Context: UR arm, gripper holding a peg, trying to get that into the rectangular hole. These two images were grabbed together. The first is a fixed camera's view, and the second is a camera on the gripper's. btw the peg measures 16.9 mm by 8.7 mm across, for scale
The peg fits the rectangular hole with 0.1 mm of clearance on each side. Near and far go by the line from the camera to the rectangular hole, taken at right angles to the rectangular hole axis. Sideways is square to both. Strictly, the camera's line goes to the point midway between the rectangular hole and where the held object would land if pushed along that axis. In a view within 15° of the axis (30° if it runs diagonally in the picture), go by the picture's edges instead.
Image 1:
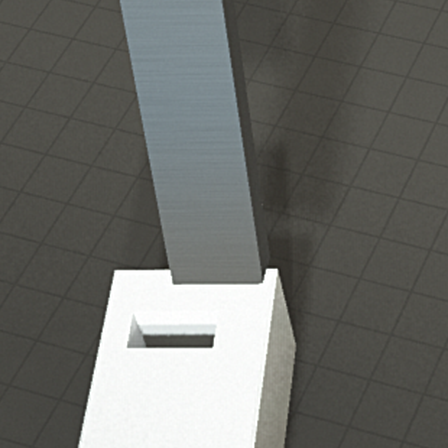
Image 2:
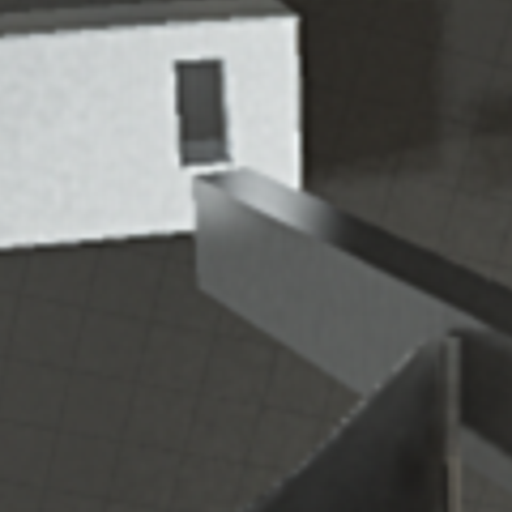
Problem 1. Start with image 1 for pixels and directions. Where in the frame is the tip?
(221, 271)

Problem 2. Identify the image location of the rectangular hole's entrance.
(172, 329)

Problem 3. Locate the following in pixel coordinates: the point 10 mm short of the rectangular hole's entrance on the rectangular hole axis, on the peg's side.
(162, 299)

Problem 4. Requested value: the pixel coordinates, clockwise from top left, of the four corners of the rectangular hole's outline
(133, 311), (219, 310), (213, 347), (126, 348)

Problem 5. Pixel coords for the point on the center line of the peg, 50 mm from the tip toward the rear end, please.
(182, 31)

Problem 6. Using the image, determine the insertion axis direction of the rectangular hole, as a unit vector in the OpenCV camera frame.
[0.02, 0.61, 0.79]

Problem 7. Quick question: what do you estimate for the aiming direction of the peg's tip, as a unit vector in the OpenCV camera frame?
[0.02, 0.82, 0.57]

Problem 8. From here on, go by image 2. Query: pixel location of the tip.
(222, 226)

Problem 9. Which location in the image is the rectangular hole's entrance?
(204, 112)

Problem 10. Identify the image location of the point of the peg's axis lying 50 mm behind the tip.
(399, 325)

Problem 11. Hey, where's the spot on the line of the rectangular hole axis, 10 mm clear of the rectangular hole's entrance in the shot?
(212, 126)

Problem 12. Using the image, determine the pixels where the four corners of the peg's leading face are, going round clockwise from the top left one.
(191, 175), (246, 166), (251, 276), (198, 287)

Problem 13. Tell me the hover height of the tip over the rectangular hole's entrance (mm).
19 mm

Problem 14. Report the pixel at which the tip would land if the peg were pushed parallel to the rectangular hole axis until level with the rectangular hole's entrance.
(206, 193)

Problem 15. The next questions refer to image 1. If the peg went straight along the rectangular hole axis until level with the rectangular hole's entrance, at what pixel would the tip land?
(238, 330)

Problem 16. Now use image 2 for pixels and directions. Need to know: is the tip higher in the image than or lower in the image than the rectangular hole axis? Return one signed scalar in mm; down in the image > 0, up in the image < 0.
13

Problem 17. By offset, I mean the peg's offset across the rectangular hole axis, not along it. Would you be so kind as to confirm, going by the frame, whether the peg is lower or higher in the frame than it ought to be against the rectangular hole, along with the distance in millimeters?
Lower, 13 mm

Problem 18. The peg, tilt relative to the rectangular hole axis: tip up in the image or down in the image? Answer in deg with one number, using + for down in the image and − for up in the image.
0

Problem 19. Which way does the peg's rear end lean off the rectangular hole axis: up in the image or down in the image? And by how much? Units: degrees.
0°

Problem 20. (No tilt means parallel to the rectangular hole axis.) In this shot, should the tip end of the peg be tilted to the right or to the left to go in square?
It should be tilted to the right.

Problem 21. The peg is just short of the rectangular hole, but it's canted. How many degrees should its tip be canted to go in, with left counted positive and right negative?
-17°

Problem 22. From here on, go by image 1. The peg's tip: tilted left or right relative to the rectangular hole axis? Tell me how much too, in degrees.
Left, 6°

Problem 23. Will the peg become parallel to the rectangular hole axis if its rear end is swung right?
No

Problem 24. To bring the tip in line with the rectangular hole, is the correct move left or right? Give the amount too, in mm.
Left, 12 mm
